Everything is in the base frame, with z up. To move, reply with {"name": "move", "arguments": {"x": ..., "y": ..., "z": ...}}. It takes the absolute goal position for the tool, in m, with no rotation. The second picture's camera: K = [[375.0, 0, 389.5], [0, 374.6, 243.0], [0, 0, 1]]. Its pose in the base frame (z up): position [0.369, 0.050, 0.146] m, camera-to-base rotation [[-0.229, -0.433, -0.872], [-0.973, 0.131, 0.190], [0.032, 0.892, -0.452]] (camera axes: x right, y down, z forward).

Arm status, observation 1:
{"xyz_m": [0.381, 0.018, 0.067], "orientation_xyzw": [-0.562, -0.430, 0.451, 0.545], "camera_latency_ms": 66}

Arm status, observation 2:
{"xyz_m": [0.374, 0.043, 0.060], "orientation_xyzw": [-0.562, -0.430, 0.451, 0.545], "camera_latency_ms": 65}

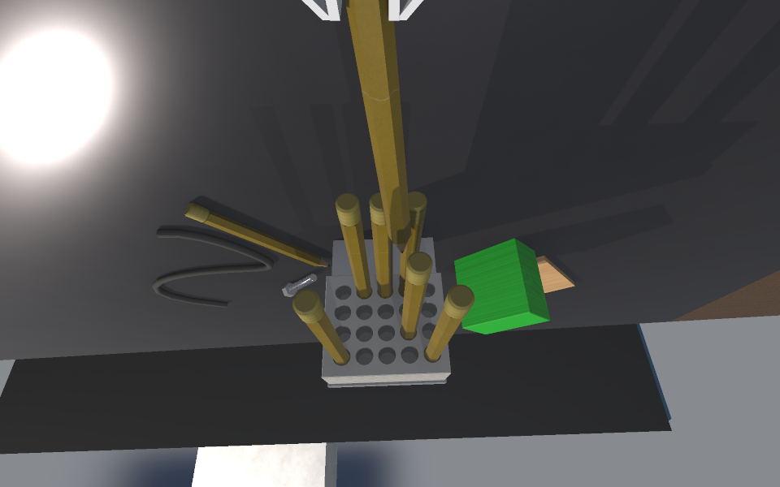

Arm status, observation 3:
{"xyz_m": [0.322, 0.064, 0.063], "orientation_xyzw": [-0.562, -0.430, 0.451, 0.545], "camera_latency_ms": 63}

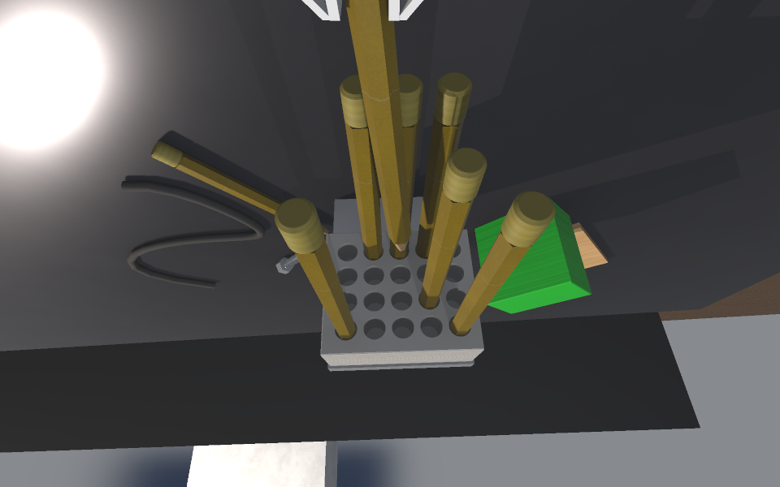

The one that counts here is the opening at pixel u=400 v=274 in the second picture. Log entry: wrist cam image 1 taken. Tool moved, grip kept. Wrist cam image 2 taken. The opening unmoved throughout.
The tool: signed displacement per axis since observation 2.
[-0.052, 0.021, 0.003]
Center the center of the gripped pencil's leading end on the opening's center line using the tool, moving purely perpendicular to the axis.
{"name": "move", "arguments": {"x": 0.322, "y": 0.064, "z": 0.063}}
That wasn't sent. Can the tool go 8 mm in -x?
{"name": "move", "arguments": {"x": 0.314, "y": 0.064, "z": 0.063}}
